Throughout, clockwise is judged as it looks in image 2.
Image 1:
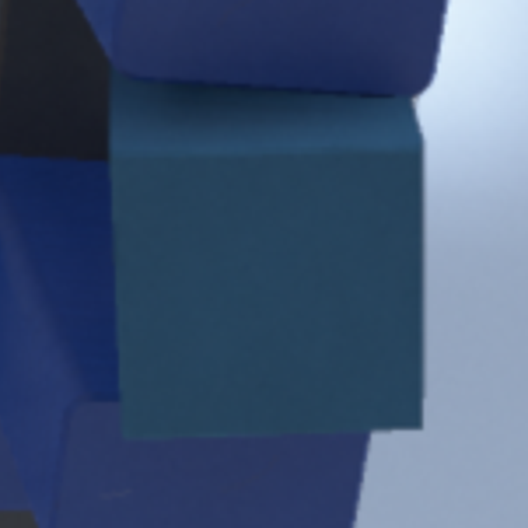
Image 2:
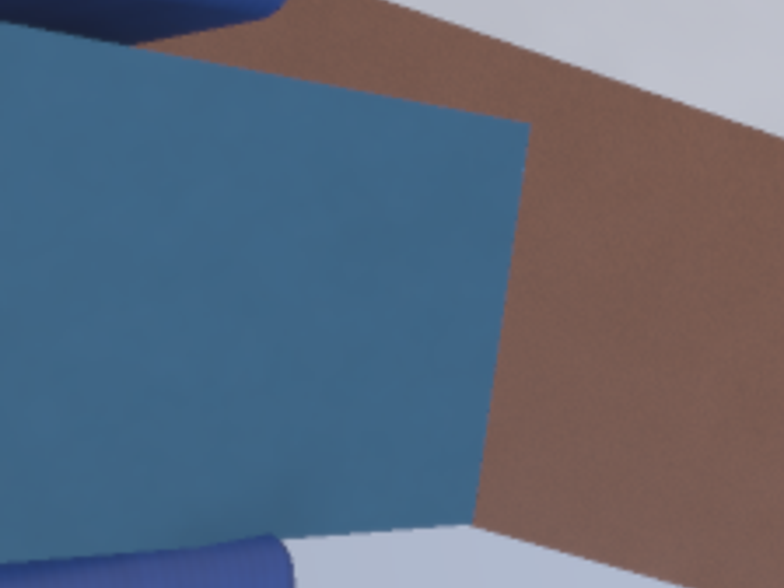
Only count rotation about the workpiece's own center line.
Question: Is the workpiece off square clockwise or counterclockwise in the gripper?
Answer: clockwise
